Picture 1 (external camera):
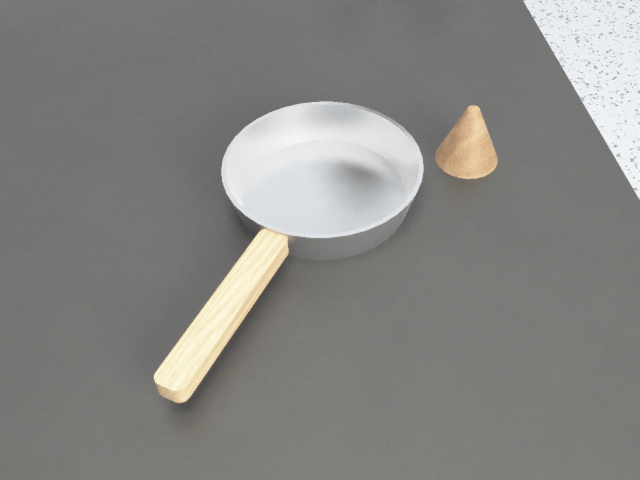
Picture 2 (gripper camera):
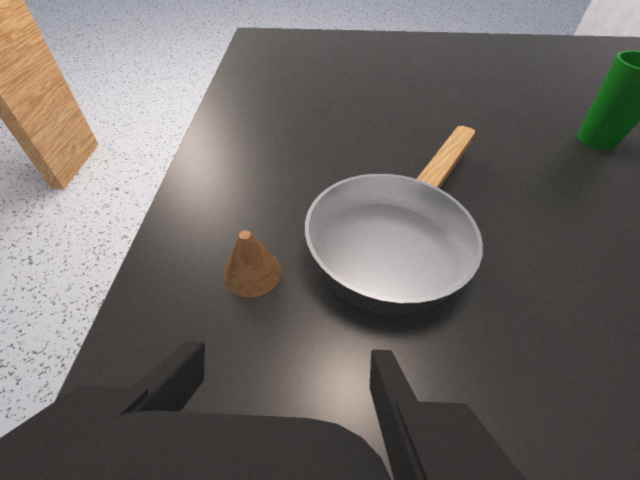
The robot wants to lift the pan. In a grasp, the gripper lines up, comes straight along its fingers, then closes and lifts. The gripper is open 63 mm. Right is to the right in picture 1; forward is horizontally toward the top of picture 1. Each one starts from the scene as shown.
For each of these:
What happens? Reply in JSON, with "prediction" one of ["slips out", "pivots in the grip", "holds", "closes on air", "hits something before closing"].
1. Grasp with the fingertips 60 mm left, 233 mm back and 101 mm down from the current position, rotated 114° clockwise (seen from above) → {"prediction": "pivots in the grip"}
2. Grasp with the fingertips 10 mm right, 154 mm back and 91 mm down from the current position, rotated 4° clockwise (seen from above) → {"prediction": "pivots in the grip"}
